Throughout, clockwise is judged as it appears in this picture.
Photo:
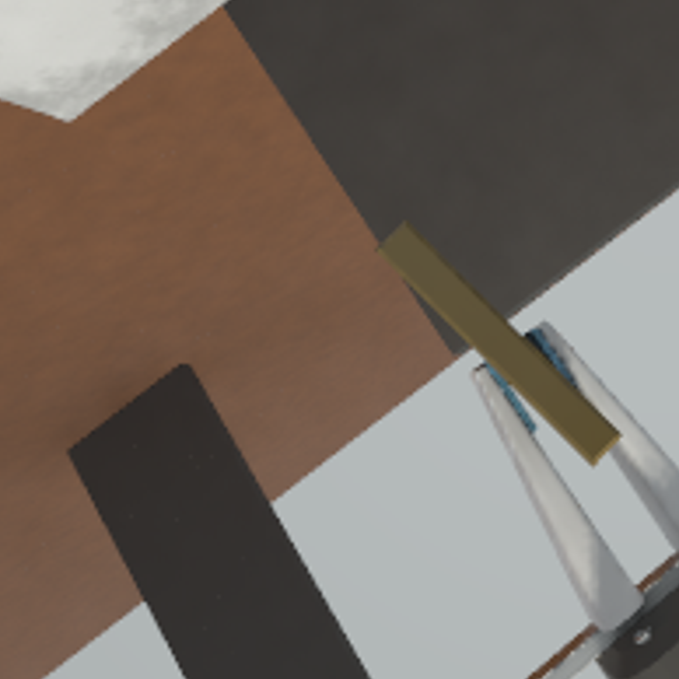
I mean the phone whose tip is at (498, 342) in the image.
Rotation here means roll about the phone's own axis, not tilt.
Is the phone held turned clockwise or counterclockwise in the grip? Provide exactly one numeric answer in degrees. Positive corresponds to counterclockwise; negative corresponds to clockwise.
11
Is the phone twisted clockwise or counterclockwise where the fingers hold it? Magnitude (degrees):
Counterclockwise, 11°
